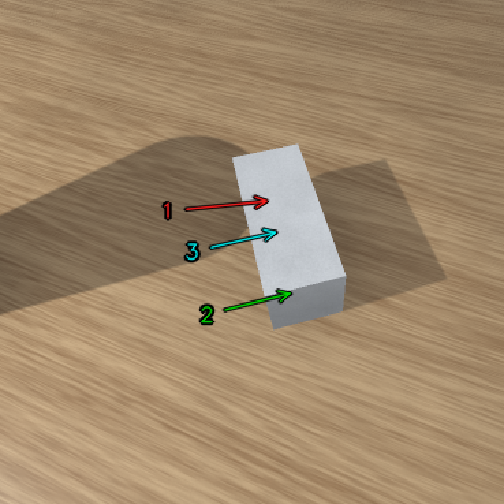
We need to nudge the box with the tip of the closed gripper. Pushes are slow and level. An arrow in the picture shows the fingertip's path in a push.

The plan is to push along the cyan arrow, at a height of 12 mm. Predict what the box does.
It slides, and turns clockwise by about 10° (seen from above).
